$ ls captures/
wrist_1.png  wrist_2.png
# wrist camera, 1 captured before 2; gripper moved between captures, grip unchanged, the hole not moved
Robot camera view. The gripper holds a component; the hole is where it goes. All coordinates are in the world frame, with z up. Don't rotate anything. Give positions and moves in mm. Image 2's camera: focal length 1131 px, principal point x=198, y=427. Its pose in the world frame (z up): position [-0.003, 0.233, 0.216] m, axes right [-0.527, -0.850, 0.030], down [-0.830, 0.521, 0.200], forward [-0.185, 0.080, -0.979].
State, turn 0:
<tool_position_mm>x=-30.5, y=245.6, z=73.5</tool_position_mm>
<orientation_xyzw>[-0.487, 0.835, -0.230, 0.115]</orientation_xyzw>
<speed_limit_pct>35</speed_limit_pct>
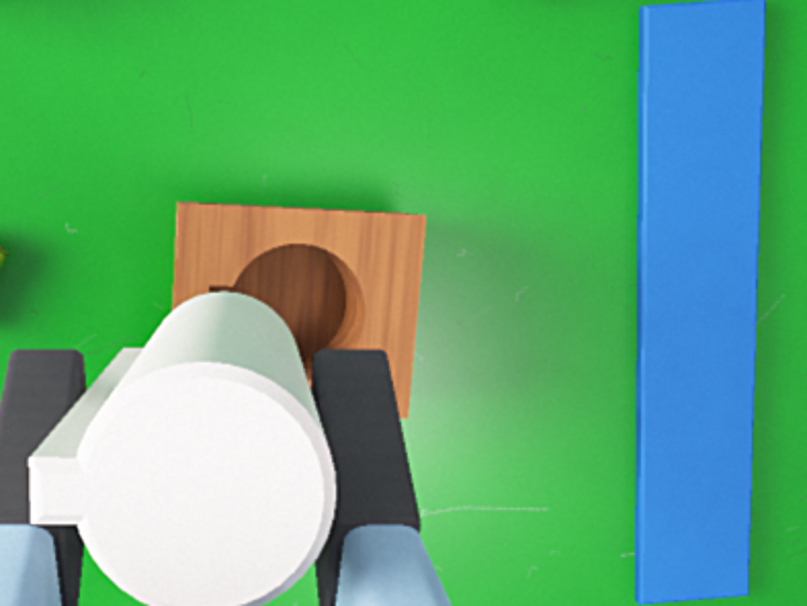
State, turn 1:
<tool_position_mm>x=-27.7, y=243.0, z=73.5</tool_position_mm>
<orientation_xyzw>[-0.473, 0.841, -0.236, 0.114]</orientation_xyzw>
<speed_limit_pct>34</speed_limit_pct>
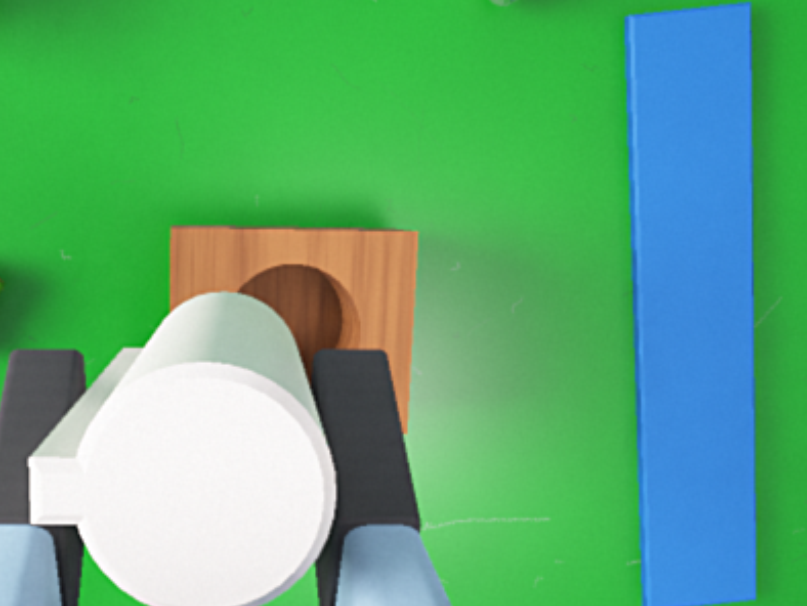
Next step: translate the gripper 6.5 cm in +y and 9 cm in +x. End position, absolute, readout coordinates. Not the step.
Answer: x=62.3, y=308.0, z=73.5
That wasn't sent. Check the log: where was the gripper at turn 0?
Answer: x=-30.5, y=245.6, z=73.5
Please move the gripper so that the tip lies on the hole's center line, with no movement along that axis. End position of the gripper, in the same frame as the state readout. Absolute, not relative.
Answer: x=-35.7, y=229.6, z=73.5
